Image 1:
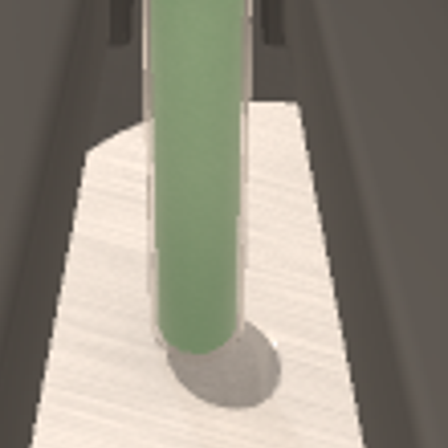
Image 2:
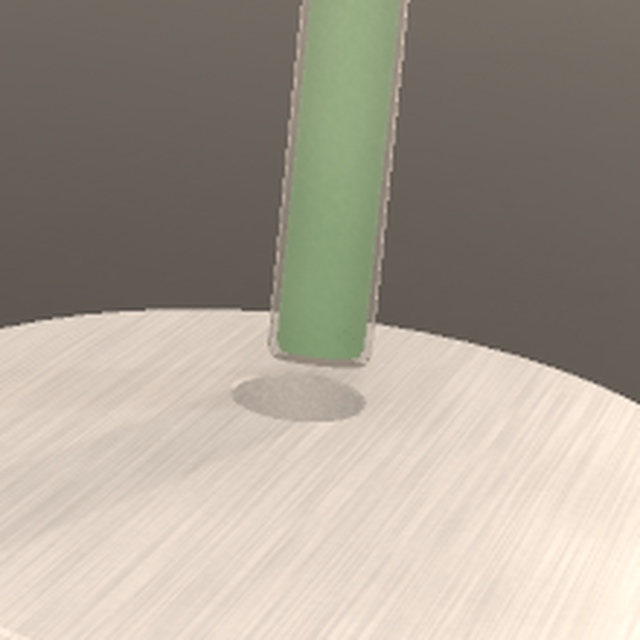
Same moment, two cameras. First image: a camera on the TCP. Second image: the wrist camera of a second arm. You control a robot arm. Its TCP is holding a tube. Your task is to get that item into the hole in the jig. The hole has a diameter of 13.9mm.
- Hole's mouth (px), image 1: [225, 356]
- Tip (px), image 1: [197, 328]
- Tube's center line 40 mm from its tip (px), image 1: [197, 81]
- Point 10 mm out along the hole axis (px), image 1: [245, 300]
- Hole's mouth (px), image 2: [297, 396]
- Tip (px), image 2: [318, 360]
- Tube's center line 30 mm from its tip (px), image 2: [346, 83]
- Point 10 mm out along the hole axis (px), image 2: [306, 307]
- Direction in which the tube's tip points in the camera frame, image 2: [-0.10, 0.99, 0.05]
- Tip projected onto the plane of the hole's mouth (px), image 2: [316, 385]
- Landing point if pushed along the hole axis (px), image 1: [192, 343]
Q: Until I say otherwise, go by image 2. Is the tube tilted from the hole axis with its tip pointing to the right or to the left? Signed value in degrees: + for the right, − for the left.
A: 0.0
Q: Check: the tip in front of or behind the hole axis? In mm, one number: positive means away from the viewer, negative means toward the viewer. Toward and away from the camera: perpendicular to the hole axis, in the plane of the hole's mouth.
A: 3.9
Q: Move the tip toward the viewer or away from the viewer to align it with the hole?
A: Toward
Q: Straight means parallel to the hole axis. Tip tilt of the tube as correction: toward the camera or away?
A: As correction, the tip should be tilted 13.1° away from the camera.
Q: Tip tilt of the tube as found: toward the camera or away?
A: As found, the tip is tilted 13.1° toward the camera.
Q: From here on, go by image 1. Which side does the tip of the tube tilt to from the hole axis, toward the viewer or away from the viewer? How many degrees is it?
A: Away, 5.7°
